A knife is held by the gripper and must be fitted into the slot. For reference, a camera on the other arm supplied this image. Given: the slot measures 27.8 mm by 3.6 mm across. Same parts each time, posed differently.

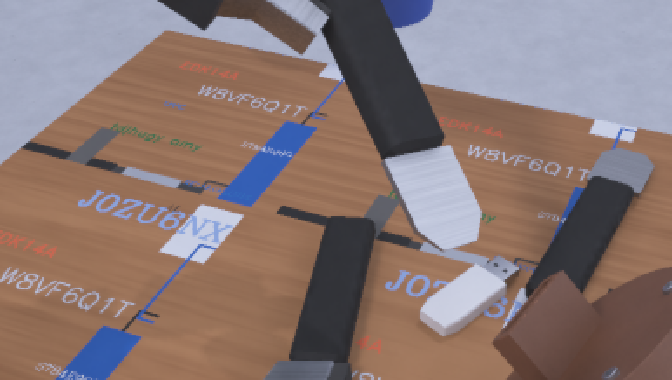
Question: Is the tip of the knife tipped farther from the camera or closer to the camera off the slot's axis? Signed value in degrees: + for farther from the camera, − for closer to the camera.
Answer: -16

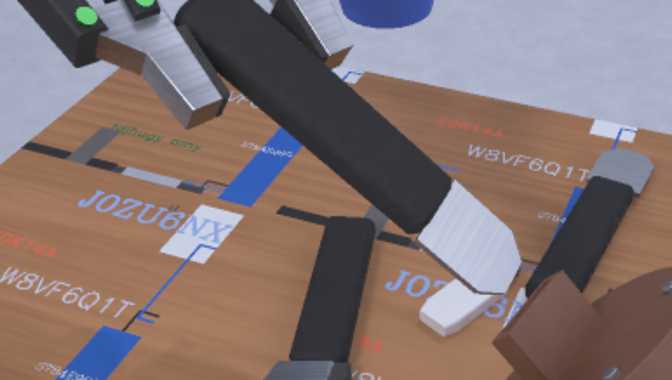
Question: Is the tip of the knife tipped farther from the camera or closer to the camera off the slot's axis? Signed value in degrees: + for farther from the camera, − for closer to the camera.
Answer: 7
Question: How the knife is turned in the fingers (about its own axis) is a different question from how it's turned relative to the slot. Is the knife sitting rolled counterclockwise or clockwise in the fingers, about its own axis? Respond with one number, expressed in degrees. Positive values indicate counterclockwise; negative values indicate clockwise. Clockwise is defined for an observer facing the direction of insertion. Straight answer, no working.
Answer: 6
